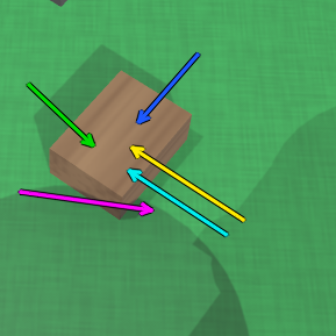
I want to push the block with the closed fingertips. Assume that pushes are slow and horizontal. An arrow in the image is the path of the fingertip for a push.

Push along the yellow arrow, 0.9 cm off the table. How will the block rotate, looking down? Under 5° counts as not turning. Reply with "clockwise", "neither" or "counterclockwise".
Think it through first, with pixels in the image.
The push goes from (243, 219) to (132, 147).
In the image, it goes mostly left.
The center of mass is at (120, 143).
The push's line passes through the center of mass.
Pushing left, through the center of mass, slides it with almost no turn.
Answer: neither
